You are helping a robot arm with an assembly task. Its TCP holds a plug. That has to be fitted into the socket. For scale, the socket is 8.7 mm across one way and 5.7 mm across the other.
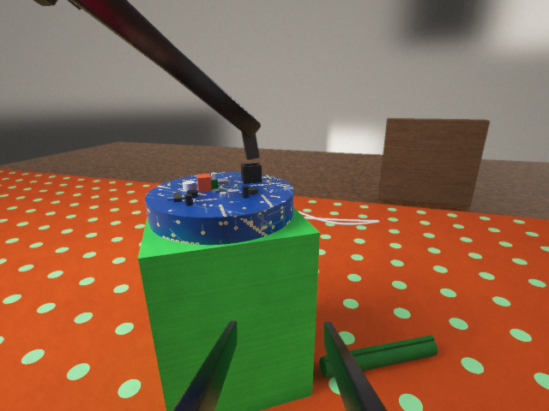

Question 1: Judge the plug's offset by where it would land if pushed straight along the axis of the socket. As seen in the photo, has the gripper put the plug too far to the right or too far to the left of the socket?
It has put it too far to the right.
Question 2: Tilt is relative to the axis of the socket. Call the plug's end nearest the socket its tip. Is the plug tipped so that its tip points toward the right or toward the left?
Its tip points toward the right.
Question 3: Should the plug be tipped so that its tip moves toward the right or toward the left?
Its tip should move toward the left.
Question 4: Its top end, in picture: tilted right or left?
left
